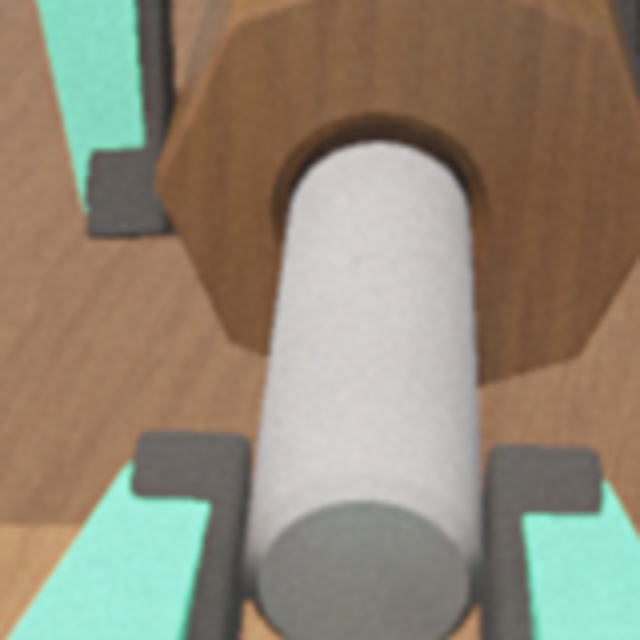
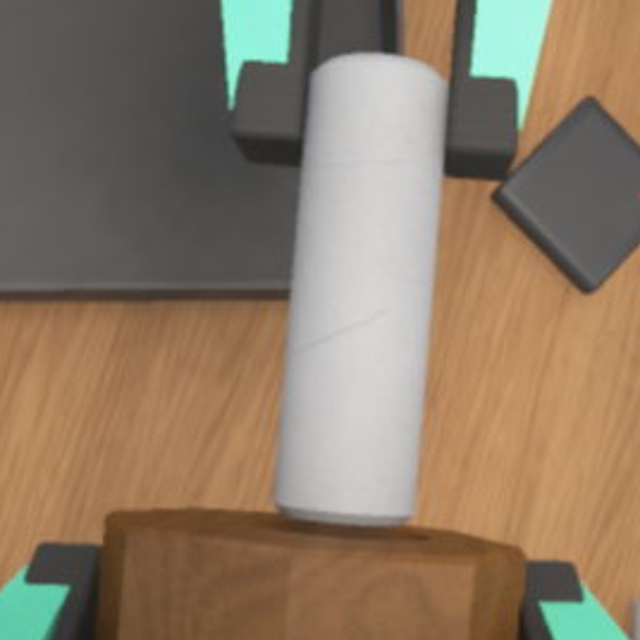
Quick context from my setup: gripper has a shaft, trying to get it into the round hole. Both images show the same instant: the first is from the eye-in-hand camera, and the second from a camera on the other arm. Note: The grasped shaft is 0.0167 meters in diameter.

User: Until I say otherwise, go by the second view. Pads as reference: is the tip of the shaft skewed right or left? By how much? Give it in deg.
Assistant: 0 deg
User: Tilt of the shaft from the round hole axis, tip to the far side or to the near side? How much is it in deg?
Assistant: 0 deg
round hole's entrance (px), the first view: x=380, y=212
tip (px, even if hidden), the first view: x=379, y=218
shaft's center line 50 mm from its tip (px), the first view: x=364, y=558
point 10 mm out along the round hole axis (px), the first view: x=377, y=264
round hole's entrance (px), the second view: x=341, y=530
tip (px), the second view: x=342, y=518
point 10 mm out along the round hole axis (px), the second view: x=348, y=444
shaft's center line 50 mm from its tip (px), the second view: x=378, y=98
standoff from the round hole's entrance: 1.3 mm
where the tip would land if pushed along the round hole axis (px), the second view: x=341, y=530
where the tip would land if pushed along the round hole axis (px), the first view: x=380, y=212
